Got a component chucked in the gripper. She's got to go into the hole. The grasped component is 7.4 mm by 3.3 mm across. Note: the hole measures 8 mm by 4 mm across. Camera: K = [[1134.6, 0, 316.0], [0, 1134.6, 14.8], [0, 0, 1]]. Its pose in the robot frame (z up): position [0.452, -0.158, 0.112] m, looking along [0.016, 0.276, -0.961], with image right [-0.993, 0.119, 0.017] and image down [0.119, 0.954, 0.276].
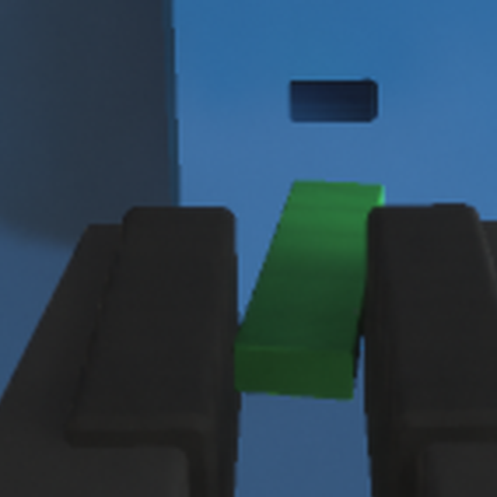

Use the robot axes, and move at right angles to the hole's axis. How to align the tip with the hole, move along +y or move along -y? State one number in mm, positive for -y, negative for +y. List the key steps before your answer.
Move right ≈ 0.3 mm, along [-1.00, 0.03, 0.00]
Move to the far side ≈ -4.3 mm, along [0.03, 1.00, 0.00]
y: 0.3 × 0.03 + -4.3 × 1.0 = -4.3 mm
Final answer: +4.3
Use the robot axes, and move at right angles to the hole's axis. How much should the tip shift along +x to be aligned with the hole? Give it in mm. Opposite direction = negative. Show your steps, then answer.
Move right ≈ 0.3 mm, along [-1.00, 0.03, 0.00]
Move to the far side ≈ -4.3 mm, along [0.03, 1.00, 0.00]
x: 0.3 × -1.0 + -4.3 × 0.03 = -0.4 mm
Final answer: -0.4
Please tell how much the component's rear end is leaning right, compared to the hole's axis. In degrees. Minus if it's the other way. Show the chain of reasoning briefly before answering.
Tip at (338, 199)
20 mm back along its center line: (303, 332)
If it were straight, that would be at (349, 335)
The difference has a component of 46.2 px left
At about 15.62 px/mm, that's 46.2 / 15.62 = 3.0 mm
Its rear end leans asin(3.0 / 20) = 9° that way, so its tip points right
Final answer: -9
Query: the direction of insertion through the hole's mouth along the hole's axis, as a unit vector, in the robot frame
[0.00, 0.00, -1.00]
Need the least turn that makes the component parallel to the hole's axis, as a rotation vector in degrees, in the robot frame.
[-1, -8, 0]
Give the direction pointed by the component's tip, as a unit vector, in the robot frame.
[-0.15, 0.02, -0.99]
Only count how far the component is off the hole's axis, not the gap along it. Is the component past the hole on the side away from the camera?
Yes
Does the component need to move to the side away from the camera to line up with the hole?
No
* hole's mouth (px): (332, 101)
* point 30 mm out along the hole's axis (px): (347, 264)
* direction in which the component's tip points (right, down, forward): [0.13, -0.27, 0.95]
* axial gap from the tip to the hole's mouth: 11.3 mm
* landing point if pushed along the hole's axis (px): (333, 145)
